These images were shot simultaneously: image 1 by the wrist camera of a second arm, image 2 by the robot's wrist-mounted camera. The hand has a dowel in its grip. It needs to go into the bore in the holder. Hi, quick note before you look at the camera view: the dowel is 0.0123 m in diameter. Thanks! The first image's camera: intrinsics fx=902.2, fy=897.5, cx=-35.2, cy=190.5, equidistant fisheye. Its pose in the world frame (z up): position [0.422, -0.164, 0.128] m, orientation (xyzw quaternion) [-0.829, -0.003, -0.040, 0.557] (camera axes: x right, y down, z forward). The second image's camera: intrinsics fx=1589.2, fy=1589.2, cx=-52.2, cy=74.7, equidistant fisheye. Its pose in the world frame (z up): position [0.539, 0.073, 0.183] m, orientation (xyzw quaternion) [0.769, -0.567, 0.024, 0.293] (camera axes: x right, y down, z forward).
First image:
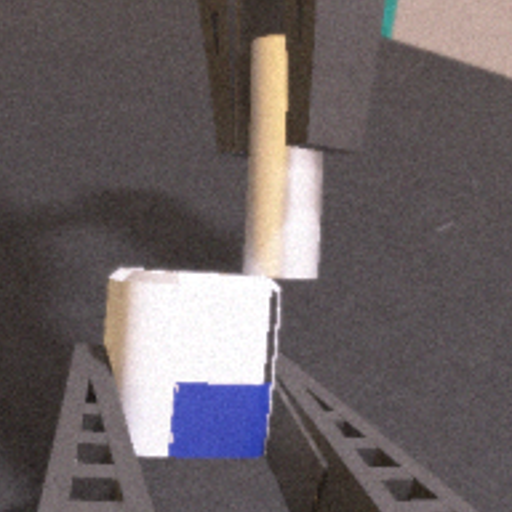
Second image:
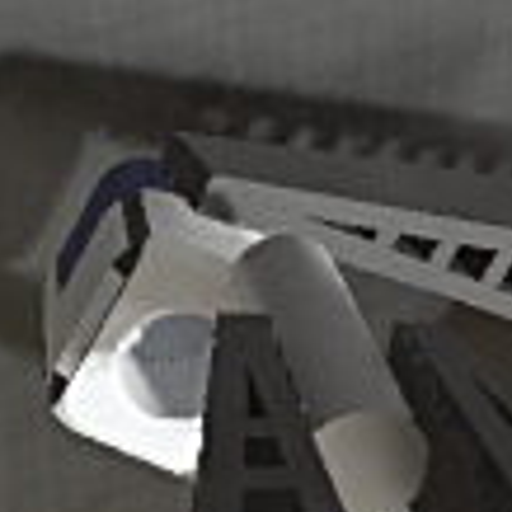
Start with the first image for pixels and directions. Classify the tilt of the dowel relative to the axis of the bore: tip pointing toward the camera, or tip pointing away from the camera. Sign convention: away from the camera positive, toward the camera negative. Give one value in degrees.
+2

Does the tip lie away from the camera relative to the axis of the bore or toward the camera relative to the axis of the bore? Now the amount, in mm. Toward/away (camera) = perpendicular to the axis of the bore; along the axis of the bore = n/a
0.7 mm toward
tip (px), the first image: (279, 275)
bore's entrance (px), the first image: (189, 273)
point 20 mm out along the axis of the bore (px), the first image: (195, 152)
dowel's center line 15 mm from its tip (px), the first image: (284, 183)
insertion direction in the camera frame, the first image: [-0.07, 1.00, -0.07]
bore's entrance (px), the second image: (180, 372)
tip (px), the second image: (281, 285)
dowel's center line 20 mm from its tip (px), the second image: (320, 372)
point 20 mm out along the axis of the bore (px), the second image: (200, 462)
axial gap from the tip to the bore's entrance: 0.4 mm
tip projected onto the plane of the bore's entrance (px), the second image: (281, 283)
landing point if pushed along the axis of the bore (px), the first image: (279, 278)

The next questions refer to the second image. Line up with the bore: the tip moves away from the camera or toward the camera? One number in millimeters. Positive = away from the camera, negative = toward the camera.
+6.7

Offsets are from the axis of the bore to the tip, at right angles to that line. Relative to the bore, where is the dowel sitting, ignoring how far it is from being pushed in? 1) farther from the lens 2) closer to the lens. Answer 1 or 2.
2
